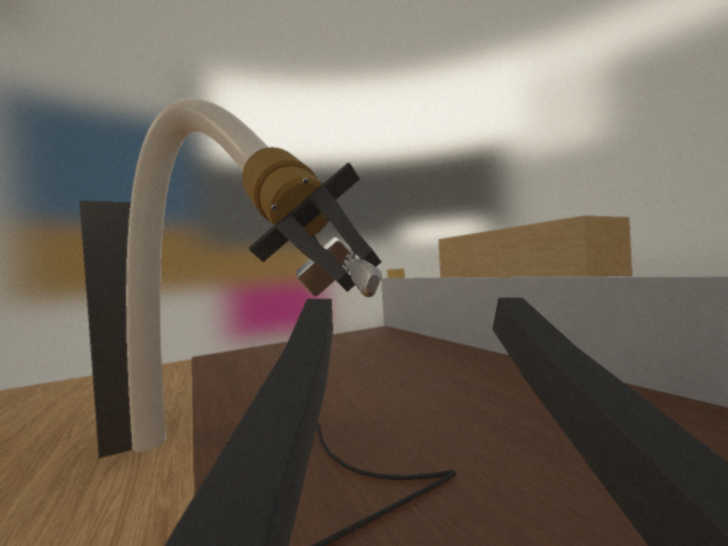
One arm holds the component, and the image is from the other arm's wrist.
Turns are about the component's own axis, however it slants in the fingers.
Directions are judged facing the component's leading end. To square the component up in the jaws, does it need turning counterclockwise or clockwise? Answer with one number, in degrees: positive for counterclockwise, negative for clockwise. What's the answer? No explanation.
-29
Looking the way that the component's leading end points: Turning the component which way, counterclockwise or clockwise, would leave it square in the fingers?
Counterclockwise
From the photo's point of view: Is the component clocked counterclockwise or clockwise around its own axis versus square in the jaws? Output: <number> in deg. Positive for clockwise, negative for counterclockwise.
-29
